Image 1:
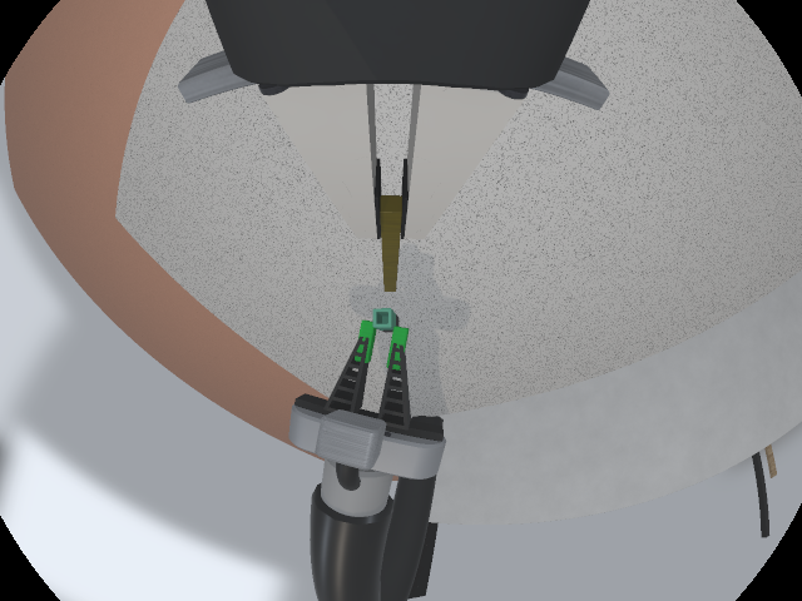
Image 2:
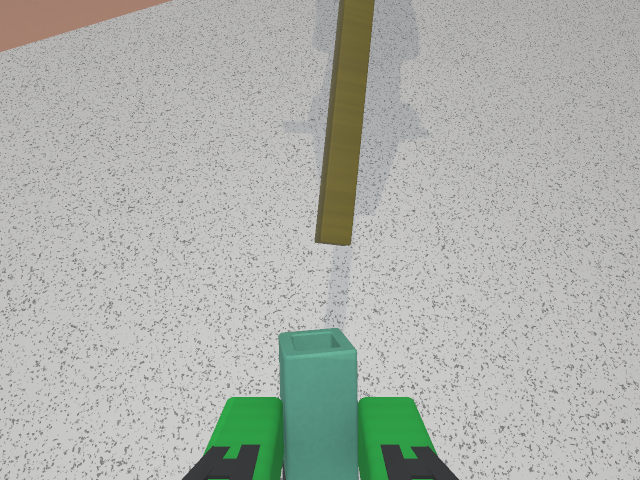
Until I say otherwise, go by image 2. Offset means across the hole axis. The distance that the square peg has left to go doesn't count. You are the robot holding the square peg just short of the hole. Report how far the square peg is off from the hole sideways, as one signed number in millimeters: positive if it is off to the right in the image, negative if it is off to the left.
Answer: +4 mm

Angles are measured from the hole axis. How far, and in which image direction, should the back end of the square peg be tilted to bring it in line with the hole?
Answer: 7° to the left

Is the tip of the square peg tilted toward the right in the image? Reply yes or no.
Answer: no

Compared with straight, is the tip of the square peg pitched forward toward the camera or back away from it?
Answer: The tip is pitched forward toward the camera.

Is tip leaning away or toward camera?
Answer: toward

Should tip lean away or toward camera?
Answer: away

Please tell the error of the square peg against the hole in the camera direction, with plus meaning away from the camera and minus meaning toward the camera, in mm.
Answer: +18 mm

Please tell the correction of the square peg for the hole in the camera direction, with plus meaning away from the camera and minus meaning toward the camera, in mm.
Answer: -18 mm

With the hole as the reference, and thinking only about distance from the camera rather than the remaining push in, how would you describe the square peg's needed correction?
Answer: Closer to the camera
